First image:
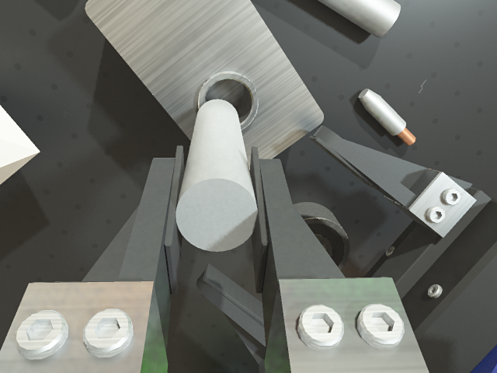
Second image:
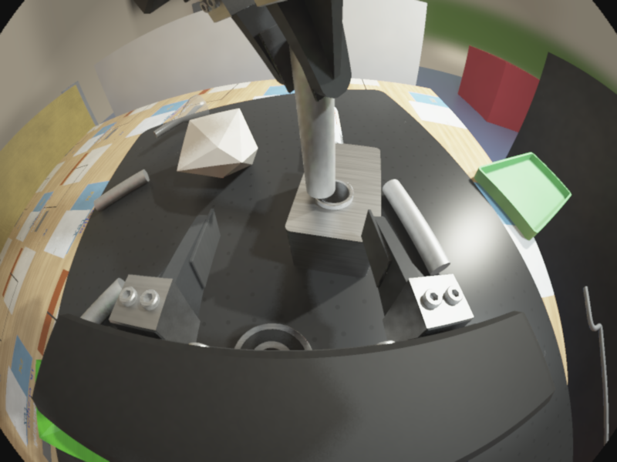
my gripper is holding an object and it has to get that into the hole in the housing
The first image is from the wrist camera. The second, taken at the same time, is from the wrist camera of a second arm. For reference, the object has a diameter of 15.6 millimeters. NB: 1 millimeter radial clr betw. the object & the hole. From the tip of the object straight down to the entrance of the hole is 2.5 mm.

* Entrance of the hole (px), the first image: [228, 103]
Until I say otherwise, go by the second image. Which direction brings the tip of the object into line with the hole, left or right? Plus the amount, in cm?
Right, 0.7 cm
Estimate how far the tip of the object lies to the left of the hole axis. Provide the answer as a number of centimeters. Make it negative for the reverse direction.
0.7
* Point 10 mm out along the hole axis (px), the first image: [230, 108]
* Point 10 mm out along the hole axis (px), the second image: [333, 177]
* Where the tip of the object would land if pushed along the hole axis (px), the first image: [217, 119]
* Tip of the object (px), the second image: [320, 188]
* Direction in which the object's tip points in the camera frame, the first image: [-0.07, -0.39, 0.92]
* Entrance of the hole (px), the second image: [333, 190]
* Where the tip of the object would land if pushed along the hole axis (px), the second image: [320, 191]
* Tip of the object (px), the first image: [217, 120]
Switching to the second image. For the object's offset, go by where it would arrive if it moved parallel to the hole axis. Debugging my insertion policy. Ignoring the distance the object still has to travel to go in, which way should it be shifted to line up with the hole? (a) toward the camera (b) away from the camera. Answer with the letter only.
b
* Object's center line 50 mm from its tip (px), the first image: [217, 166]
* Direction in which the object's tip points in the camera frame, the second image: [0.08, 0.60, 0.80]
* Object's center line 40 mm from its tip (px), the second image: [316, 121]
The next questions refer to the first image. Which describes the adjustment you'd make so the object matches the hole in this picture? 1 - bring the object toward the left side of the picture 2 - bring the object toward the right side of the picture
2
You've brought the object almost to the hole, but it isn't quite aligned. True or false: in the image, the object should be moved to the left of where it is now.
False
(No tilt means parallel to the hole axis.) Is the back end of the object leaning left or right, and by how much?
Left, 2°
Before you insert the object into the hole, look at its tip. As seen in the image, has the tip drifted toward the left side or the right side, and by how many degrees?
The right side, 2 degrees
